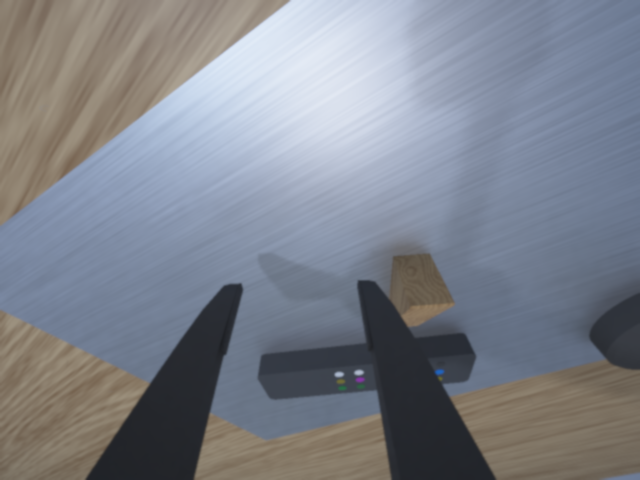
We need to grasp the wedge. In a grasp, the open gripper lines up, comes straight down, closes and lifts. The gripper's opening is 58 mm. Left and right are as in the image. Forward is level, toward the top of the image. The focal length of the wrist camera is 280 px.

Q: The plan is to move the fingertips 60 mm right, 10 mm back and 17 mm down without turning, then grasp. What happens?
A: It's held firmly, and lifts cleanly.
